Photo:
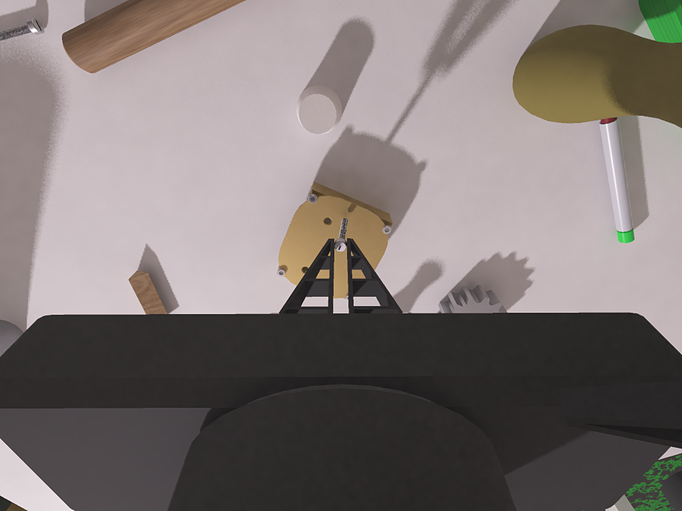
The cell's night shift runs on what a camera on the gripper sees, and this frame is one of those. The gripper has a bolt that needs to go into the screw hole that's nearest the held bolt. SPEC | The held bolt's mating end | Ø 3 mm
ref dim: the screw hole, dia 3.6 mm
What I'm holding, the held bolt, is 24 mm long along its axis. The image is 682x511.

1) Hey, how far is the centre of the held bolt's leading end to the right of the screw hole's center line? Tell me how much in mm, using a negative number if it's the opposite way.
8.6

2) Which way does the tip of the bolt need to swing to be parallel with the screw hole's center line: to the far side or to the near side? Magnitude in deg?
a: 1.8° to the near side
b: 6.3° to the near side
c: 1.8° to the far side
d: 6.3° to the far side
d

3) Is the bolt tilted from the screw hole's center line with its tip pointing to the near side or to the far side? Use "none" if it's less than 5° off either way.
Near side

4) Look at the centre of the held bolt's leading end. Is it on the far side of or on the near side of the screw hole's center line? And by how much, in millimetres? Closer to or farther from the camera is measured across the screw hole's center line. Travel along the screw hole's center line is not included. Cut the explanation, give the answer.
1.8 mm to the near side
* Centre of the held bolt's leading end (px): x=345, y=220
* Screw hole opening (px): x=327, y=221
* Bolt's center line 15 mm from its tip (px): x=342, y=235
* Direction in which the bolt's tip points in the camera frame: [0.10, -0.56, 0.82]
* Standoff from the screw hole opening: 2.7 mm
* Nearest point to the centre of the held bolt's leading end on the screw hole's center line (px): x=327, y=223
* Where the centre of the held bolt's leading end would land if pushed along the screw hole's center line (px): x=344, y=218
